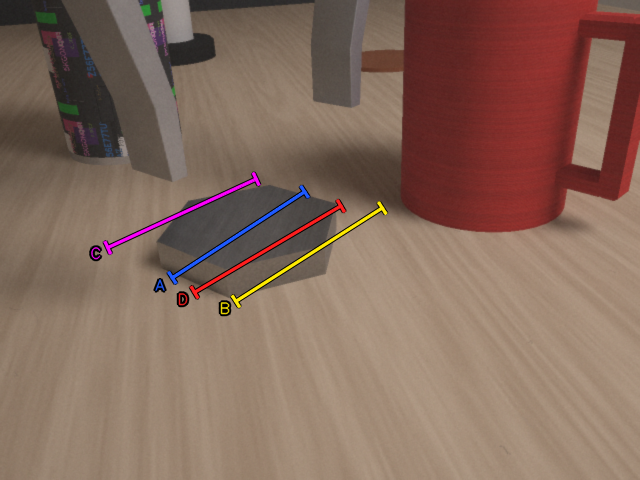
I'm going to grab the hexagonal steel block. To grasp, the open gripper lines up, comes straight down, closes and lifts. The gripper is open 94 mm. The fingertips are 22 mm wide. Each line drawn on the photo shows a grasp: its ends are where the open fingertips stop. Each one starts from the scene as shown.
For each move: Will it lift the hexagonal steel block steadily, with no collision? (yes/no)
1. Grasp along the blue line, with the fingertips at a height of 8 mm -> yes
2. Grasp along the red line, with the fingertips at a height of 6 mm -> yes
